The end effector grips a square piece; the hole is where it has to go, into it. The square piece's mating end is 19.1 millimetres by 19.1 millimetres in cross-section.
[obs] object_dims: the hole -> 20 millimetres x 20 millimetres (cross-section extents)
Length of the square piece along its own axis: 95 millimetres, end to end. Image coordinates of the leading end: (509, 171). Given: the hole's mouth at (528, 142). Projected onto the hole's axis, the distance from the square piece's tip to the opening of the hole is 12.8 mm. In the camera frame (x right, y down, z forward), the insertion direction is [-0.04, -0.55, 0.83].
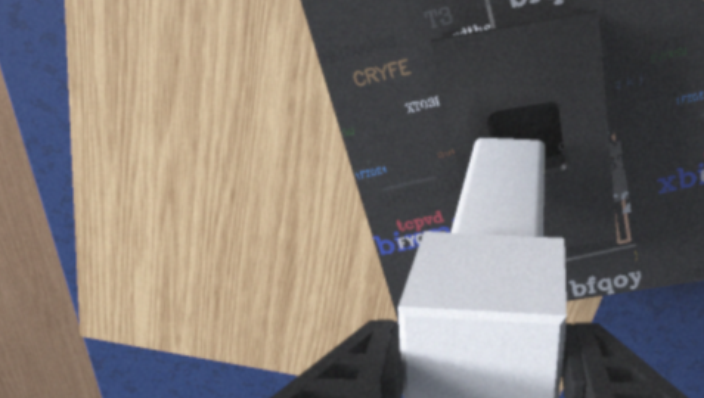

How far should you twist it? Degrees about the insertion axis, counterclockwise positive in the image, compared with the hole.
+11
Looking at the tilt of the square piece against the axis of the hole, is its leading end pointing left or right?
Right
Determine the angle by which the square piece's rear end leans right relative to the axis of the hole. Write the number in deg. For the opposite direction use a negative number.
-5
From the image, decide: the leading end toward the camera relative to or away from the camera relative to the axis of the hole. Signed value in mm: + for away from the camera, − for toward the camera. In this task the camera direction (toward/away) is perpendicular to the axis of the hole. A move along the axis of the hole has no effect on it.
+2.3
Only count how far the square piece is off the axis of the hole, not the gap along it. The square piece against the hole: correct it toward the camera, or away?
toward the camera
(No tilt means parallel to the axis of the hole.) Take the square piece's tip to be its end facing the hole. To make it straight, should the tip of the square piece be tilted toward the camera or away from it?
The tip should be tilted 4° toward the camera.
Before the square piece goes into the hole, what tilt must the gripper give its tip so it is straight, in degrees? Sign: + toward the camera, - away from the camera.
+4°
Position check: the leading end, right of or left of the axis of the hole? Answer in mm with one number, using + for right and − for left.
-6.8
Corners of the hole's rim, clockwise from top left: (489, 115), (558, 103), (566, 167), (500, 178)
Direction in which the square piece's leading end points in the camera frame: [0.06, -0.50, 0.86]
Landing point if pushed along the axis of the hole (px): (507, 152)
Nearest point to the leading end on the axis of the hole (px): (532, 160)
